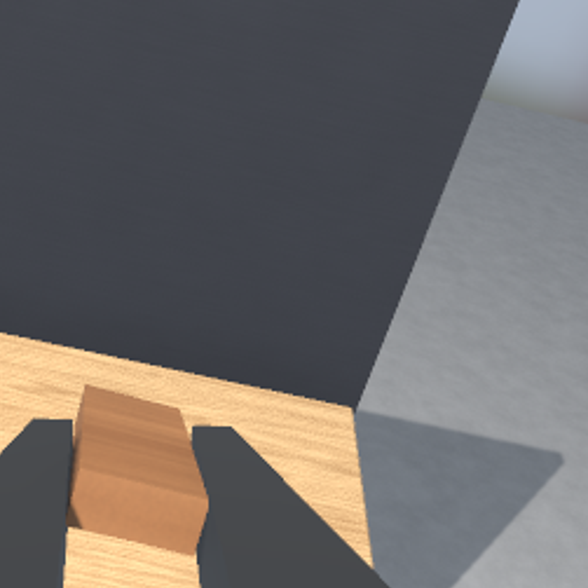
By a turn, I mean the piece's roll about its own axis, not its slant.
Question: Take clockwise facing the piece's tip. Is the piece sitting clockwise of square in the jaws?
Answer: no

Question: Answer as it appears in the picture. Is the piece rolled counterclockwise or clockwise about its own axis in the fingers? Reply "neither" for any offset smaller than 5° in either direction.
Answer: clockwise
